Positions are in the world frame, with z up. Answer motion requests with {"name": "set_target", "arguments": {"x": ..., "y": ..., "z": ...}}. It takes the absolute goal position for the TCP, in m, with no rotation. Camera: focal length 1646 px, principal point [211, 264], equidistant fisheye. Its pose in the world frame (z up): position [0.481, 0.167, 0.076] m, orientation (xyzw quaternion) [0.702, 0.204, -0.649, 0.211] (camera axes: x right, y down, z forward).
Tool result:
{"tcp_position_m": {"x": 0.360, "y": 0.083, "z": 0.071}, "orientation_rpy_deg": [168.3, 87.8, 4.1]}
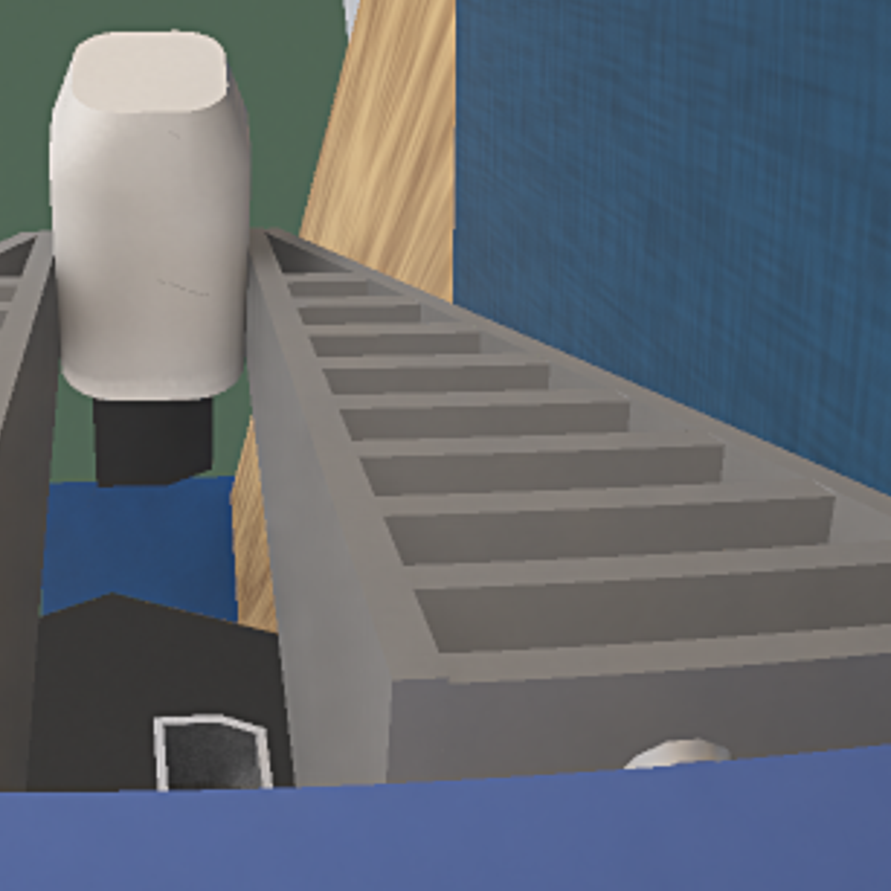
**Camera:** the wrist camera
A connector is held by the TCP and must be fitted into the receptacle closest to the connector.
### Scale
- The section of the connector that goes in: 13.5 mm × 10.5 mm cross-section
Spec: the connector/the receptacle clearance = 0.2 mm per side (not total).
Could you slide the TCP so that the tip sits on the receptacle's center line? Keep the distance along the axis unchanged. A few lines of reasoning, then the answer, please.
Now at {"x": 0.360, "y": 0.083, "z": 0.071}
Move by {"x": -0.002, "y": 0.000, "z": -0.006}
x: 0.360 - 0.002 = 0.358
y: 0.083 + 0.000 = 0.083
z: 0.071 - 0.006 = 0.065
Answer: {"name": "set_target", "arguments": {"x": 0.358, "y": 0.083, "z": 0.065}}
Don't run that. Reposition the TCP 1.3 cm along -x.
{"name": "set_target", "arguments": {"x": 0.347, "y": 0.083, "z": 0.071}}
